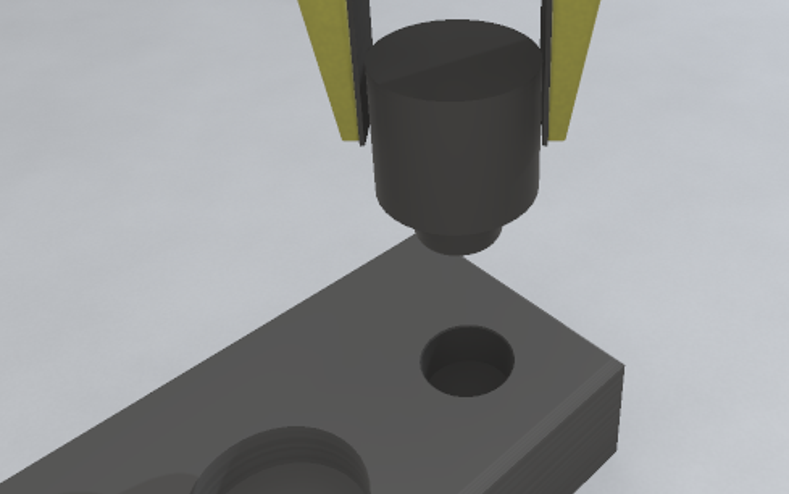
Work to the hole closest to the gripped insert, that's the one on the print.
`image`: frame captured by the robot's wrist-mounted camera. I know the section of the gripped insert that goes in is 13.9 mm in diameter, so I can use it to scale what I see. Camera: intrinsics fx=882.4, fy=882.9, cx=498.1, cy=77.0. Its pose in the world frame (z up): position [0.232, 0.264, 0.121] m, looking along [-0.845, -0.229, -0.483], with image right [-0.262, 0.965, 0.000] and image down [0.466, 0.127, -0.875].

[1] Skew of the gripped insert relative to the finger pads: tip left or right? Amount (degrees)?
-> 0.0°

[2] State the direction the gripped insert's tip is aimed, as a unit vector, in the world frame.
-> [0.00, 0.00, -1.00]

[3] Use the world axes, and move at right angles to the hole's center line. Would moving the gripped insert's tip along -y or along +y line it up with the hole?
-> +y

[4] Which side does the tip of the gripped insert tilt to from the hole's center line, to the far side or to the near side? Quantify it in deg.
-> 0.0°

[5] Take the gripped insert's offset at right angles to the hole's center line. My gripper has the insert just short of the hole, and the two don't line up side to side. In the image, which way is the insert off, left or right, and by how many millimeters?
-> Left, 0.9 mm

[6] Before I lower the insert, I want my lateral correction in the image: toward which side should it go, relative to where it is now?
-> The right.

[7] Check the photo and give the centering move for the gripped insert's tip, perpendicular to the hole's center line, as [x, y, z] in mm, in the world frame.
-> [-0.2, 0.8, 0.0]

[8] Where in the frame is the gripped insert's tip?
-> (458, 228)

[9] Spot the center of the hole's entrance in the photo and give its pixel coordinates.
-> (467, 359)

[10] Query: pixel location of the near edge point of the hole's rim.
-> (468, 395)

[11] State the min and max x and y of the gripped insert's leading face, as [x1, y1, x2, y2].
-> [416, 203, 500, 255]

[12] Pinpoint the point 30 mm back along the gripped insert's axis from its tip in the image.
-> (454, 60)

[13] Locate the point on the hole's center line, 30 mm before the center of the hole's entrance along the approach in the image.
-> (464, 221)

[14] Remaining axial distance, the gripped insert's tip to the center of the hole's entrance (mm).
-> 28.7 mm

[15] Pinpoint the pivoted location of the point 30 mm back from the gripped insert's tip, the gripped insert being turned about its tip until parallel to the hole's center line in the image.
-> (454, 59)

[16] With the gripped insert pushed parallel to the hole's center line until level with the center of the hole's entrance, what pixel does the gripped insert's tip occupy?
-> (462, 359)
